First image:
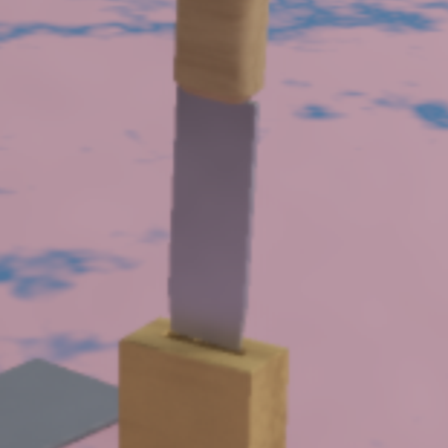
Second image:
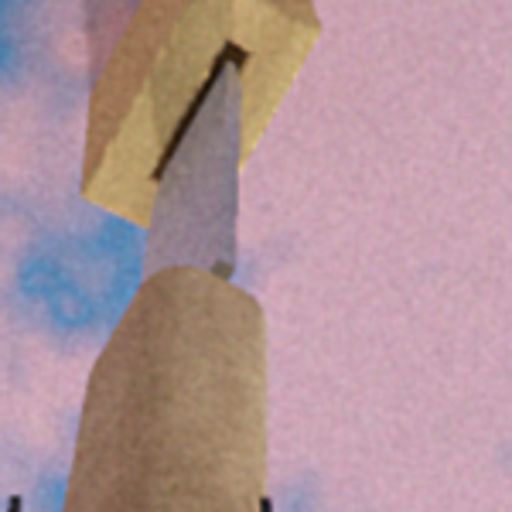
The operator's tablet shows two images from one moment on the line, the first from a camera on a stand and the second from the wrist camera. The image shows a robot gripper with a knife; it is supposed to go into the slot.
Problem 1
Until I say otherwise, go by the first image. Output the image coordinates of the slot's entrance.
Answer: x=204, y=342
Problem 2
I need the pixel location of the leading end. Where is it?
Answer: x=205, y=340
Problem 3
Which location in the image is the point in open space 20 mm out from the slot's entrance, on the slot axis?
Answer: x=206, y=236
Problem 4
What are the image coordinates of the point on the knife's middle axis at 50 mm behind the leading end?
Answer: x=219, y=71
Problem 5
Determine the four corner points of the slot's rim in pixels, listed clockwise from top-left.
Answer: x=160, y=335, x=168, y=330, x=248, y=350, x=240, y=355
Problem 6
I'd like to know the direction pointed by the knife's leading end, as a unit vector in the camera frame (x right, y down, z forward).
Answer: [-0.06, 0.88, 0.46]
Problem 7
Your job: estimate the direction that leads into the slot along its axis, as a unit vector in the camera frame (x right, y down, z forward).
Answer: [-0.03, 0.91, 0.41]
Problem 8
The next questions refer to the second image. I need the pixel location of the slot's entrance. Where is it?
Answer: x=199, y=116
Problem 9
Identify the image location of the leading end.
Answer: x=198, y=120
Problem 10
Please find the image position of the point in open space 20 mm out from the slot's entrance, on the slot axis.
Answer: x=206, y=190
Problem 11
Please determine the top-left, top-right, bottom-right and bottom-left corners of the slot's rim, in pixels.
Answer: x=227, y=40, x=250, y=52, x=172, y=189, x=149, y=177
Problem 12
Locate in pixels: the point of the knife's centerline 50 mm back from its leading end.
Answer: x=174, y=370
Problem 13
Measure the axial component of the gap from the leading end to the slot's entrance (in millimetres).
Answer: 1 mm
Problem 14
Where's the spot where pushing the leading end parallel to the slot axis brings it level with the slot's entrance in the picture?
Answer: x=198, y=118
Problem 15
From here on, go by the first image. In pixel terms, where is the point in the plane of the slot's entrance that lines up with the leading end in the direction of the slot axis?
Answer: x=205, y=343
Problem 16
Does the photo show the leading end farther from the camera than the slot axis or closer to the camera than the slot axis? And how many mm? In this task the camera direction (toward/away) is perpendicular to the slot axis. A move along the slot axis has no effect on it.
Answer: 0 mm
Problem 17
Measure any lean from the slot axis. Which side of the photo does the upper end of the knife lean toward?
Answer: The right.
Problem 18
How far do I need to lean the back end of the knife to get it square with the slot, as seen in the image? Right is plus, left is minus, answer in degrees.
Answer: -1.7°
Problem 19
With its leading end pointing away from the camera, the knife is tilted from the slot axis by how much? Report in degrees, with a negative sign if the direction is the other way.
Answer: 3.8
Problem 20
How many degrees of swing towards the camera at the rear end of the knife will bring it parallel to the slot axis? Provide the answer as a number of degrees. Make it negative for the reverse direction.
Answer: -3.8
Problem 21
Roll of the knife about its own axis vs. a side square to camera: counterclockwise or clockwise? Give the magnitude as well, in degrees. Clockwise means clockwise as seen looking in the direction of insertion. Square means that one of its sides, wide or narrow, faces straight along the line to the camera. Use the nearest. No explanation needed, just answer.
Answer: clockwise, 30.0°
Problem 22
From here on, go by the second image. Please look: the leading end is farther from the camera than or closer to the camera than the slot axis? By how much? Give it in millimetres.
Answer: 0 mm
